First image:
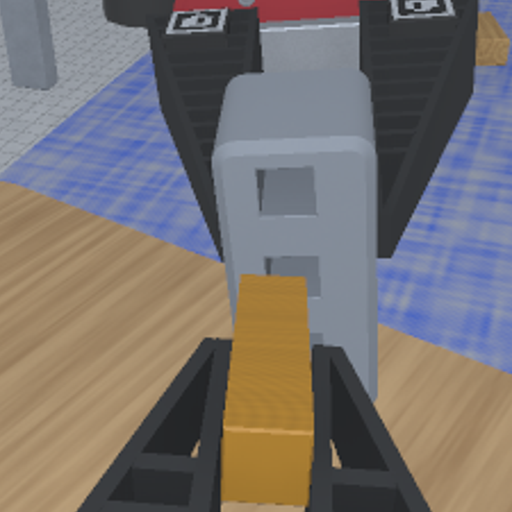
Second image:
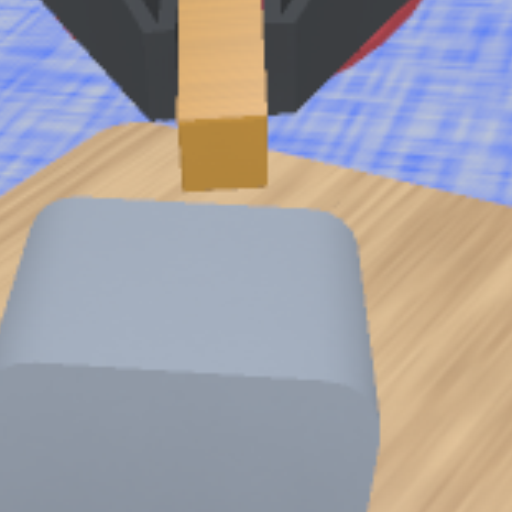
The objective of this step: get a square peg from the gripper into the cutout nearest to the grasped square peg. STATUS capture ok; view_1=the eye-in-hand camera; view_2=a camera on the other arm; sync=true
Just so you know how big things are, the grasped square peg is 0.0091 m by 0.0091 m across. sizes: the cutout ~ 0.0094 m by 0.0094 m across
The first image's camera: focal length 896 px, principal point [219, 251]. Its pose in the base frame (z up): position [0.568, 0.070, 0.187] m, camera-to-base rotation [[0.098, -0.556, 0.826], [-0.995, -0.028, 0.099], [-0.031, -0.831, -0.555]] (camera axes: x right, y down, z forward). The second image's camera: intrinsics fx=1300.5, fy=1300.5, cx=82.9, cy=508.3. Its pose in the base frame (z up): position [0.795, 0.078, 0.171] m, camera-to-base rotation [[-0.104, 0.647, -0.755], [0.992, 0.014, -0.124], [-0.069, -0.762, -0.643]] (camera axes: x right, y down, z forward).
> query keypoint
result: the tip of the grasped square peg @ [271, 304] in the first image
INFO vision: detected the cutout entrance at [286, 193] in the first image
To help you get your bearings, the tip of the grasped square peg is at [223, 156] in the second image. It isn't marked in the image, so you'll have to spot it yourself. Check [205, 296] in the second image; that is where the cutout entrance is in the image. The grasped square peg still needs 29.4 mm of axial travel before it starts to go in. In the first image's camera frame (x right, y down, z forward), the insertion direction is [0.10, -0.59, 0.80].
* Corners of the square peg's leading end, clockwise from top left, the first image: [240, 273], [306, 276], [302, 334], [238, 331]
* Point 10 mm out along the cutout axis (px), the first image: [283, 227]
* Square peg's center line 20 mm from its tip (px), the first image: [269, 374]
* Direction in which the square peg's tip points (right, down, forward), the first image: [0.07, -0.37, 0.93]
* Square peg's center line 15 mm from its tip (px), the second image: [222, 71]
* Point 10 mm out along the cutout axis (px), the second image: [208, 243]
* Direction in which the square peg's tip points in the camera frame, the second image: [-0.05, 0.79, -0.61]
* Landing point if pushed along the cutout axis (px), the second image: [216, 294]
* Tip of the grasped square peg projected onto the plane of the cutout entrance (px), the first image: [280, 192]

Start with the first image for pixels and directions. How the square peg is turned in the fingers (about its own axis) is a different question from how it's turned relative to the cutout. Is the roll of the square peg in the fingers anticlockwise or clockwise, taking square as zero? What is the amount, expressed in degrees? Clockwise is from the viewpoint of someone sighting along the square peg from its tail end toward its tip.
0.2° anticlockwise

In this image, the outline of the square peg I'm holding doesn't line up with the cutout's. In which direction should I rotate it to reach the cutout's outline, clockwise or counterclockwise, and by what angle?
Counterclockwise, 6.3°.

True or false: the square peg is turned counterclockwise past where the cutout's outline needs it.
False

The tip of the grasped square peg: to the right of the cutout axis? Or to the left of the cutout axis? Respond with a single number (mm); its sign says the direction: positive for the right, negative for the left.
-0.9

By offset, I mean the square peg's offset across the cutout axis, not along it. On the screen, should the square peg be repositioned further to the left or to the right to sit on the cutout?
It should be repositioned further to the right.

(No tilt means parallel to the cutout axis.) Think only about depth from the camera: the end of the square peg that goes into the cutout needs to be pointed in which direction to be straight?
Toward the camera

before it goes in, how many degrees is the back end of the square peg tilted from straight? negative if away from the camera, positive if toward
+14.5°
